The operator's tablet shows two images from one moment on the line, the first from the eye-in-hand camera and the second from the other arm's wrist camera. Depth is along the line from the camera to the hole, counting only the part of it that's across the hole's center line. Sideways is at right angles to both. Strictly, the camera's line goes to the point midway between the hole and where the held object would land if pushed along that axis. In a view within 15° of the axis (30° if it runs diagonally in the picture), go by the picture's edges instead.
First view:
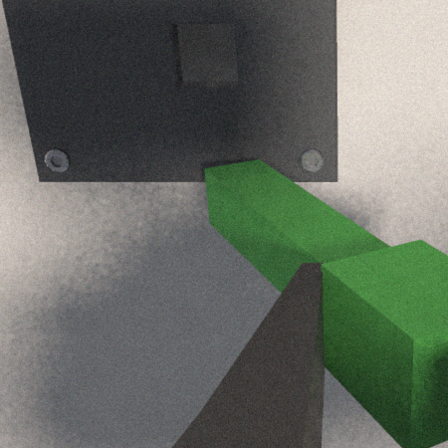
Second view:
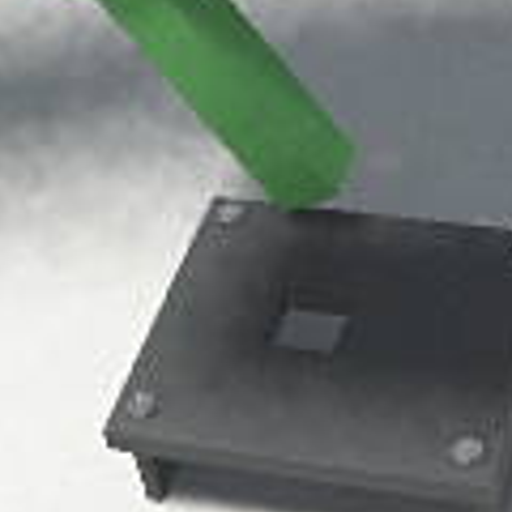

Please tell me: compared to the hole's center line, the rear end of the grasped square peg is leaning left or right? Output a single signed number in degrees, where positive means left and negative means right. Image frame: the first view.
-23.9

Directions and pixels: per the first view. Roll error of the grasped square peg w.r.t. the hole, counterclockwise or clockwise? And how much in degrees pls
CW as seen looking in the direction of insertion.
0.0°

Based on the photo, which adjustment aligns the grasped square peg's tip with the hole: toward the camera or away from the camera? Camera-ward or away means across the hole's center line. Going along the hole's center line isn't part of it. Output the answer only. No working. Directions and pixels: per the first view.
toward

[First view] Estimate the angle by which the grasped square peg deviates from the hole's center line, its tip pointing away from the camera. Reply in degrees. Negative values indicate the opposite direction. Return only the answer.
18.1

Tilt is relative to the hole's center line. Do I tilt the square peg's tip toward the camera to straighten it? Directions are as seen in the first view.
Yes.
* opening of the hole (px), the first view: [205, 56]
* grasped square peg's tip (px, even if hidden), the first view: [232, 190]
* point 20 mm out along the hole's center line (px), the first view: [185, 78]
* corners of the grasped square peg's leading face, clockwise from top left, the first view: [207, 170], [254, 162], [257, 208], [211, 217]
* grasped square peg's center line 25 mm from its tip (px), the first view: [282, 230]
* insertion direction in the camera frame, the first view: [0.00, -0.45, 0.89]
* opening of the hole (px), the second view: [307, 319]
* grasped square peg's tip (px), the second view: [321, 183]
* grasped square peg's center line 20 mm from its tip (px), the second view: [254, 104]
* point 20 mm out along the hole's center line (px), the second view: [291, 233]
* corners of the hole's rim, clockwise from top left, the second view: [283, 288], [352, 297], [332, 350], [261, 341]
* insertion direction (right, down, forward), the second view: [0.02, 0.69, 0.72]
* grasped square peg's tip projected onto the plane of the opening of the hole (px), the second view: [325, 210]
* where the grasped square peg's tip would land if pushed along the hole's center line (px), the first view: [237, 179]

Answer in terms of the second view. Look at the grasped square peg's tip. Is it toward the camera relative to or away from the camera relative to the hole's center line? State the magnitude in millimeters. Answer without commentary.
26.3 mm away
